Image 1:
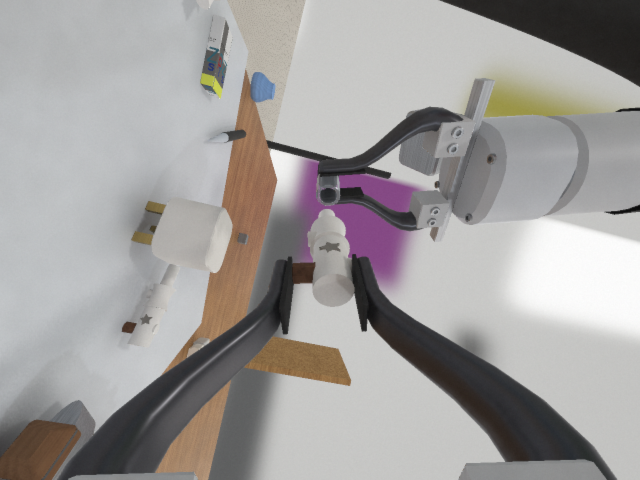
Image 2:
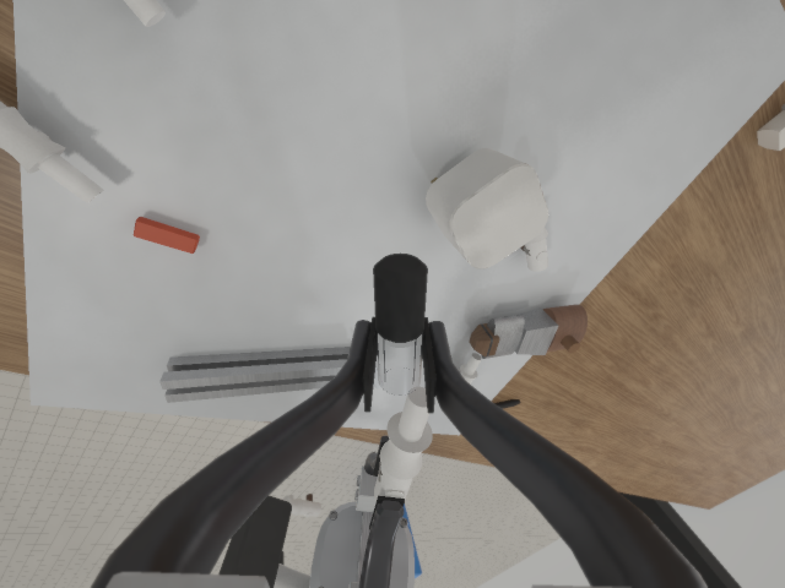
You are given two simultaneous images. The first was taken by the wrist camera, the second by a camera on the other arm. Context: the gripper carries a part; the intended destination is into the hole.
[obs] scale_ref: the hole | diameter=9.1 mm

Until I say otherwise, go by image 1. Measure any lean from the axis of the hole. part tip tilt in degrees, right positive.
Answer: -2
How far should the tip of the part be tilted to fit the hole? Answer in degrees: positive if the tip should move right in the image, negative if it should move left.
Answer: +2°
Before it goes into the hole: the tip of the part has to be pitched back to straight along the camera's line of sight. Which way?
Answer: Toward the lens
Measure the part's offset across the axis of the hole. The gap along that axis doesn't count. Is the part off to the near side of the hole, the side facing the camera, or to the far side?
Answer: far
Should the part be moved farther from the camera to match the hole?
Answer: No
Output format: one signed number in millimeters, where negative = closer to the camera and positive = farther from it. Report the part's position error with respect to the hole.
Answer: 6.9
